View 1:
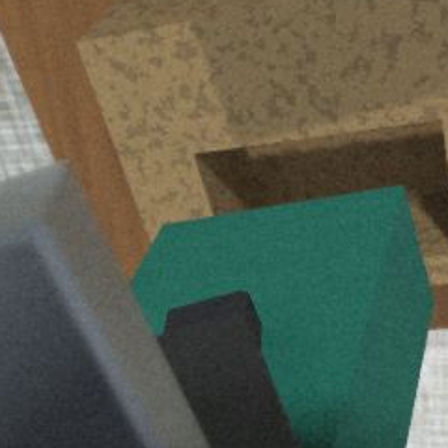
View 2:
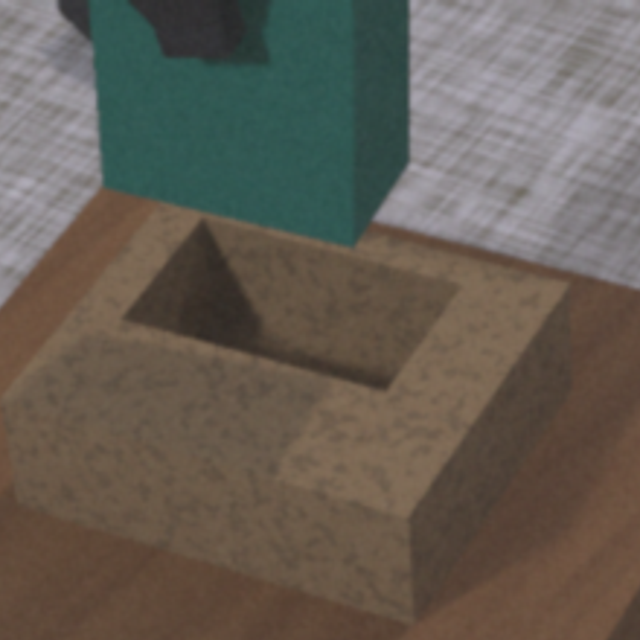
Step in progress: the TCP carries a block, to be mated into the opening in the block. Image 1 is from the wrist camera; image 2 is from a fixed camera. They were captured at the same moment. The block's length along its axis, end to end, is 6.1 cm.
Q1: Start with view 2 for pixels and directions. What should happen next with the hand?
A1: Tilt the block's rear end 3° left, pivoting on its tip. Roll it 4° clockwise, as seen from its rear end. Shift the block 3.0 mm right and 3.5 mm farther from the camera. Then push it straight in.

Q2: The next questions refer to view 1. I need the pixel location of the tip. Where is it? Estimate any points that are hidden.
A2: (298, 260)

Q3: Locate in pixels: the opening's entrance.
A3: (327, 204)

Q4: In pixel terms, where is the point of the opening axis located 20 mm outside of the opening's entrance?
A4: (303, 277)

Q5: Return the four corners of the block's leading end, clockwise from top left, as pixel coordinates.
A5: (168, 224), (401, 186), (430, 296), (213, 320)

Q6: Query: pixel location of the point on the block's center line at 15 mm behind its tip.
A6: (271, 331)

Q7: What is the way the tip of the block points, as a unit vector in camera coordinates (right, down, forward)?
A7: [0.25, -0.69, 0.68]

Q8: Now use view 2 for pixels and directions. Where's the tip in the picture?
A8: (256, 179)

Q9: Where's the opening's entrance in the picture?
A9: (291, 302)

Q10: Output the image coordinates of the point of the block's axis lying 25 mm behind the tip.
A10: (250, 6)

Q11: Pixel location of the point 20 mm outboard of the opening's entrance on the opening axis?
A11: (280, 176)

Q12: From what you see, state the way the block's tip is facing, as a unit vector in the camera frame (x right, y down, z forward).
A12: [0.03, 0.68, 0.73]

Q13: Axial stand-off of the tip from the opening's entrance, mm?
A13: 22.5 mm

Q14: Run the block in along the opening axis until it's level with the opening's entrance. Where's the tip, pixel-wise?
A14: (269, 321)

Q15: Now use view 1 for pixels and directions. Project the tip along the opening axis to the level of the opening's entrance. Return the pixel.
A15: (326, 177)
